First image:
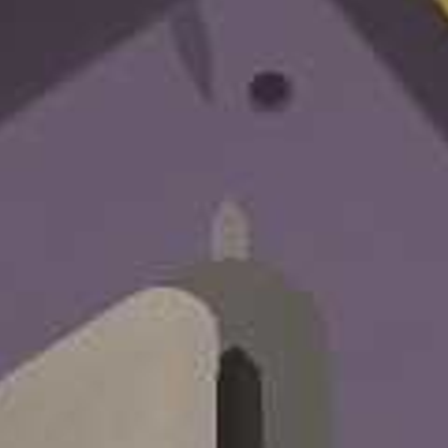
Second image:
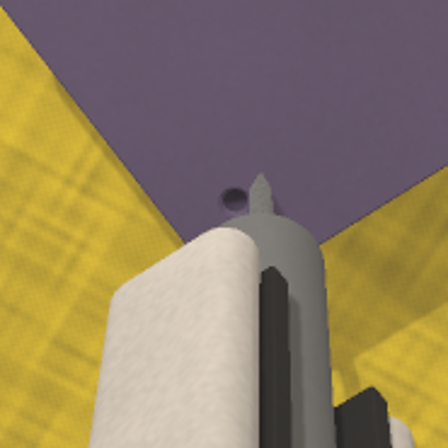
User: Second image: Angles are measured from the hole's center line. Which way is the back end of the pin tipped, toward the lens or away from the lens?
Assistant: Away from the lens
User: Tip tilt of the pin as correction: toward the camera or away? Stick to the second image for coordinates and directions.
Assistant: As correction, the tip should be tilted 4° away from the camera.
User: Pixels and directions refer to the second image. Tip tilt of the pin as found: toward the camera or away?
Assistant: As found, the tip is tilted 4° toward the camera.
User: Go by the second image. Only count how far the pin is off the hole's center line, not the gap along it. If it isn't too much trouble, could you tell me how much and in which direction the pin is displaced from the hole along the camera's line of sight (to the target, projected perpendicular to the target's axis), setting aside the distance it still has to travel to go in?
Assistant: 5 mm toward the camera
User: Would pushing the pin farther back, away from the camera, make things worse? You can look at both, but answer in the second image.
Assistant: No
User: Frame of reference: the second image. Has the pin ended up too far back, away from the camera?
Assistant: No
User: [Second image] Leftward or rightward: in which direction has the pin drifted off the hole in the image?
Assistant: Rightward
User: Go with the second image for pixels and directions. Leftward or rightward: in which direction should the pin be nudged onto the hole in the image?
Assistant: Leftward
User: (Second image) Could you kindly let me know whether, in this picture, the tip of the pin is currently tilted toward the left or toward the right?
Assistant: The tip is tilted toward the left.
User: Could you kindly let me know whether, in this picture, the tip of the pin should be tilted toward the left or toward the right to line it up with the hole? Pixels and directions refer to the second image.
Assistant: The tip should be tilted toward the right.
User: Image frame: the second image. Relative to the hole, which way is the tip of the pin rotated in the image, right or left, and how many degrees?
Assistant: Left, 4 degrees
